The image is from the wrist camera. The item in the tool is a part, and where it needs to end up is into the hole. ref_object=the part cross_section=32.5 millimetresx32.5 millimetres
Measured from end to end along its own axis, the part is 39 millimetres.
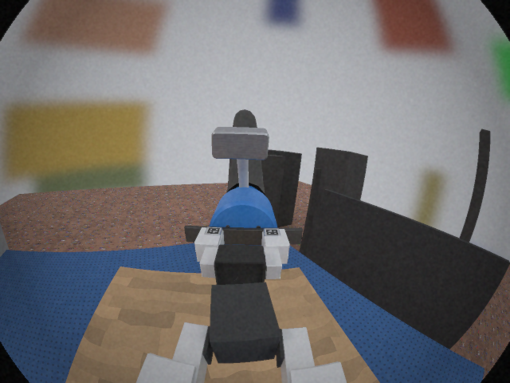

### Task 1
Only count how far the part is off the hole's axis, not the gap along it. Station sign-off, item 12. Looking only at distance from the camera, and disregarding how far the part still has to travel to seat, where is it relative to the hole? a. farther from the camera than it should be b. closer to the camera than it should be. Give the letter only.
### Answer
b

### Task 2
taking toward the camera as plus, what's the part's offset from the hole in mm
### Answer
+7.3 mm

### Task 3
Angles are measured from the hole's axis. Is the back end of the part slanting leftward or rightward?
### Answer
It slants rightward.
